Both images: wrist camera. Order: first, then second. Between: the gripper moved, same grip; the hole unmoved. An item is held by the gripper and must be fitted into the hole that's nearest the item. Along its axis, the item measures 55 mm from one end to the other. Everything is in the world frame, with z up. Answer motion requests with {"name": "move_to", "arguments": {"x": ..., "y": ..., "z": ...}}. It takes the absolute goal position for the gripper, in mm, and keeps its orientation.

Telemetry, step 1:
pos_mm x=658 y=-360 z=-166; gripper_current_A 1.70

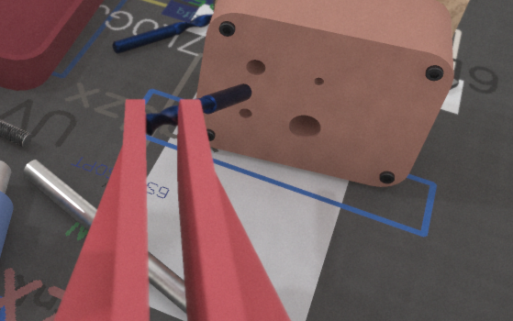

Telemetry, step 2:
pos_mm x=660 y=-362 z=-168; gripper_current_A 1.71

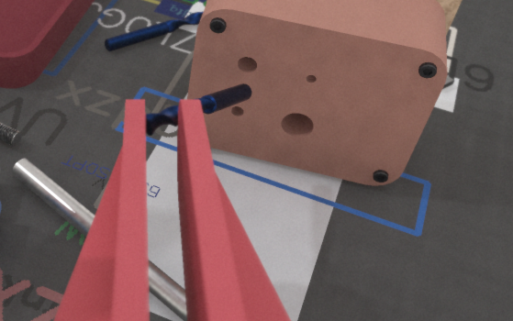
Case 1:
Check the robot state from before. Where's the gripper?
x=660 y=-362 z=-168

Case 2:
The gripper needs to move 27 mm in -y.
{"name": "move_to", "arguments": {"x": 660, "y": -389, "z": -168}}

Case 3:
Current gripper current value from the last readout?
1.71 A
